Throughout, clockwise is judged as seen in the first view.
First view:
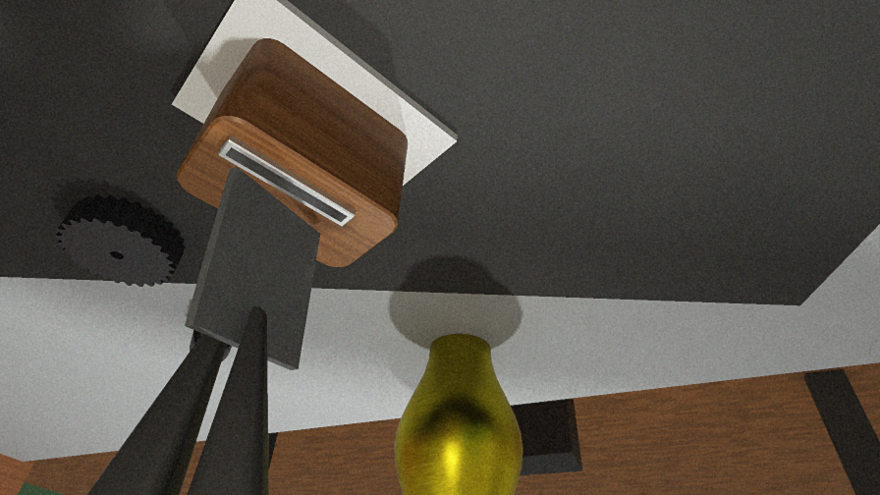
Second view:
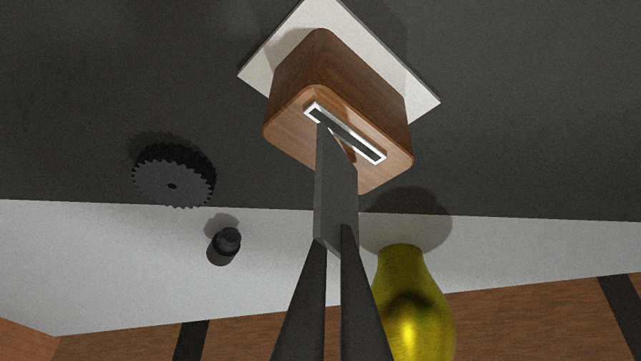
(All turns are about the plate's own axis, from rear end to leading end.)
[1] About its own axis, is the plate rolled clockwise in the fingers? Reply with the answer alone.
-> no
